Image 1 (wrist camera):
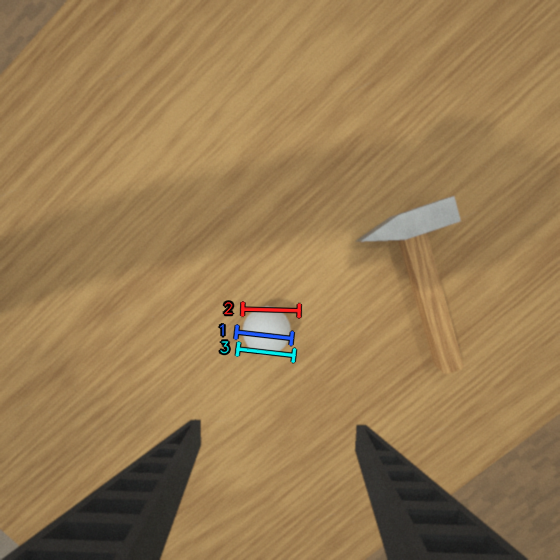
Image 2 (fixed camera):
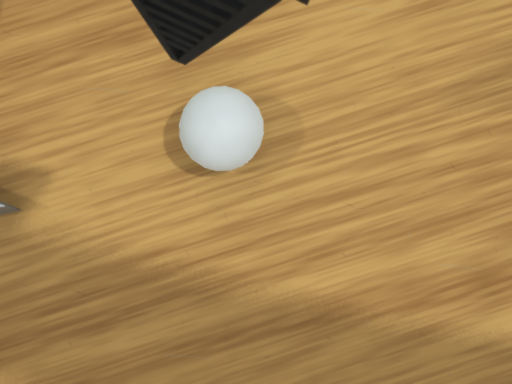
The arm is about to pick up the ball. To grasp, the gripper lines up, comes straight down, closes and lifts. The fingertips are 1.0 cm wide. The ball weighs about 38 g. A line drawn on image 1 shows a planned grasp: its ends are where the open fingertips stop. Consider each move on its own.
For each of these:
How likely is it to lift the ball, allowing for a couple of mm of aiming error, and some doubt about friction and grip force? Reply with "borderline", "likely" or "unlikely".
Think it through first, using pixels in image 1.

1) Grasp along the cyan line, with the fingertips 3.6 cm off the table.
Open fingertips: (238, 349) and (293, 355)
Way in: clear.
The fingers overlap it by 0.9 cm from their tips.
They meet a corner or a slope.
That's too steep for friction to hold.
Answer: unlikely

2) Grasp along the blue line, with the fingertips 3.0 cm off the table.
Open fingertips: (236, 332) and (291, 338)
Way in: clear.
The fingers overlap it by 1.9 cm from their tips.
Width at the pads: 4.7 cm
Once gripped, the pads press on it about 10° from head-on.
Weight: about 38 g
Center of mass: (266, 330), 0.4 cm horizontally from the middle of where it's gripped
The pads can hold that.
Answer: likely
